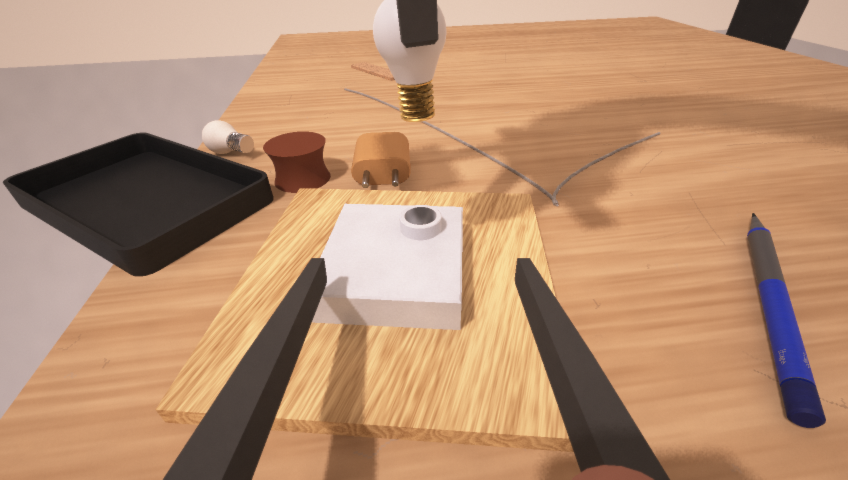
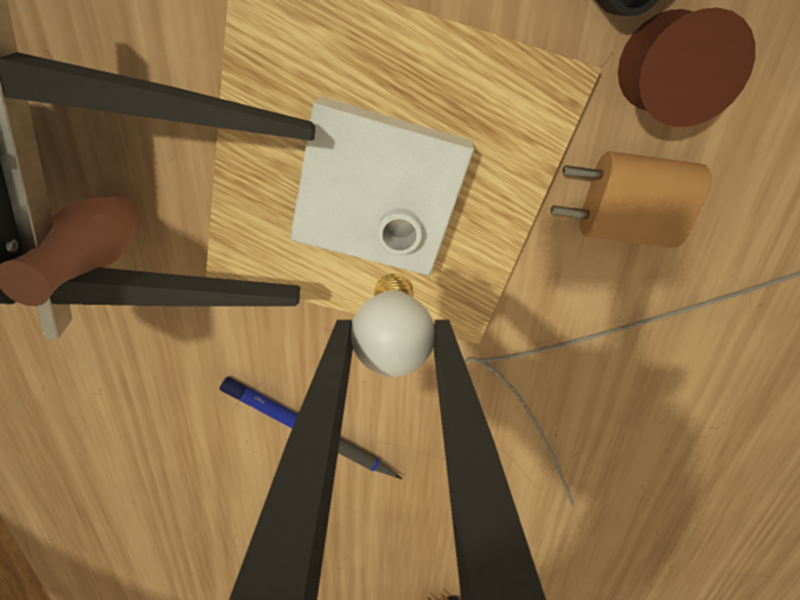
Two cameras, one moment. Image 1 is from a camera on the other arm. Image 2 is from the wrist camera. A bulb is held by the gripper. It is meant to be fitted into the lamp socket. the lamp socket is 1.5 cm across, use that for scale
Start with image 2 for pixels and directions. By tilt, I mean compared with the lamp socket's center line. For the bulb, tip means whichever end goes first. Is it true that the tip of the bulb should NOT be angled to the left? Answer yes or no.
yes

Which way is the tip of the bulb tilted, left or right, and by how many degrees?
Left, 1.7 degrees

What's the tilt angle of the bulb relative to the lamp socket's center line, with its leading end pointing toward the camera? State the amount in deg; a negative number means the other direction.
-3.7

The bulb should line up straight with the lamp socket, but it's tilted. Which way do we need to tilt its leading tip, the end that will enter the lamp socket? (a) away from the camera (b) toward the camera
b

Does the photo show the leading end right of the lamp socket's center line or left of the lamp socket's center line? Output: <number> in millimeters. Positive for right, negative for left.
-0.4

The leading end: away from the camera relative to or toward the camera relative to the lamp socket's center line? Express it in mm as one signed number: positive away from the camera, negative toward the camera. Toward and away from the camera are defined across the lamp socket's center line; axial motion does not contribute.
0.2
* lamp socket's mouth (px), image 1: (420, 215)
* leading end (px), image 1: (418, 116)
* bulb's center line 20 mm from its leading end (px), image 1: (412, 62)
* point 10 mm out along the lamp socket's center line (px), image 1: (419, 197)
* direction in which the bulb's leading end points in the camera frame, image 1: [0.09, 0.81, 0.59]
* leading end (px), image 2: (393, 289)
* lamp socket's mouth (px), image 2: (399, 235)
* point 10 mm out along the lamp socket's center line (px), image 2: (398, 244)
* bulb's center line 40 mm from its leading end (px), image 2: (392, 353)
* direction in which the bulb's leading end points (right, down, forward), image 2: [0.00, -0.46, 0.89]
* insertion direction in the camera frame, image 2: [0.03, -0.52, 0.86]
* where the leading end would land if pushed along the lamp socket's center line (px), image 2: (398, 235)
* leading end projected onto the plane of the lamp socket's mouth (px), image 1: (421, 216)
